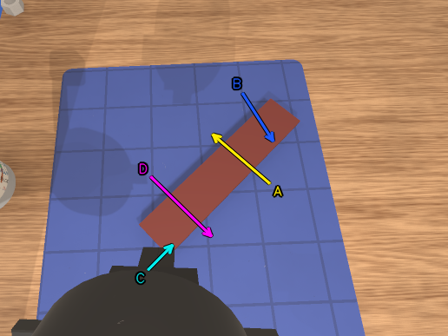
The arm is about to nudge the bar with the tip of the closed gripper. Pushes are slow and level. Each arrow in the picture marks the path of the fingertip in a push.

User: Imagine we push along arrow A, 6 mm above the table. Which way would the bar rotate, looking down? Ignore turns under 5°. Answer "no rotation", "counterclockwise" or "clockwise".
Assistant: counterclockwise
